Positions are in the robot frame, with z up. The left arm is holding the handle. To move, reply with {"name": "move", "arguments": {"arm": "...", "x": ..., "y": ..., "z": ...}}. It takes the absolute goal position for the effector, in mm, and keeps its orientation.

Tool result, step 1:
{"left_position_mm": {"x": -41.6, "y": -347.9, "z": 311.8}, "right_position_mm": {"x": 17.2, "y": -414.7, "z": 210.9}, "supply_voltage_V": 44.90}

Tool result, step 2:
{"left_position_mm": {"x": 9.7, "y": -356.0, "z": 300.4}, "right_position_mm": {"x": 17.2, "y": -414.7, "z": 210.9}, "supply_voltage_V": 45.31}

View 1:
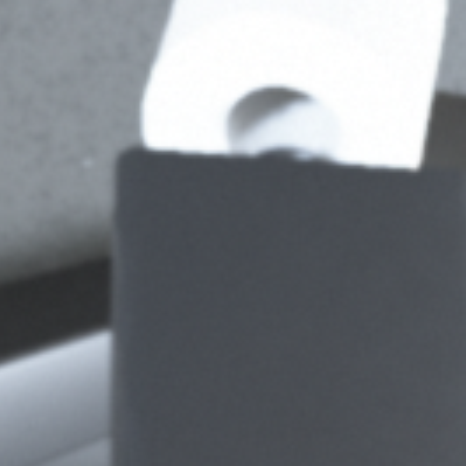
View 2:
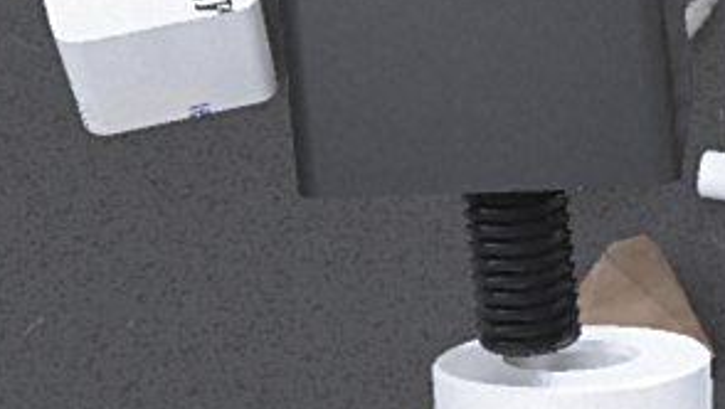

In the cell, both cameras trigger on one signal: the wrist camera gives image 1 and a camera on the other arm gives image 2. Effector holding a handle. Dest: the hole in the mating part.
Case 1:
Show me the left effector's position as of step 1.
{"x": -41.6, "y": -347.9, "z": 311.8}

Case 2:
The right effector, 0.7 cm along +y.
{"name": "move", "arguments": {"arm": "right", "x": 17.2, "y": -407.7, "z": 210.9}}
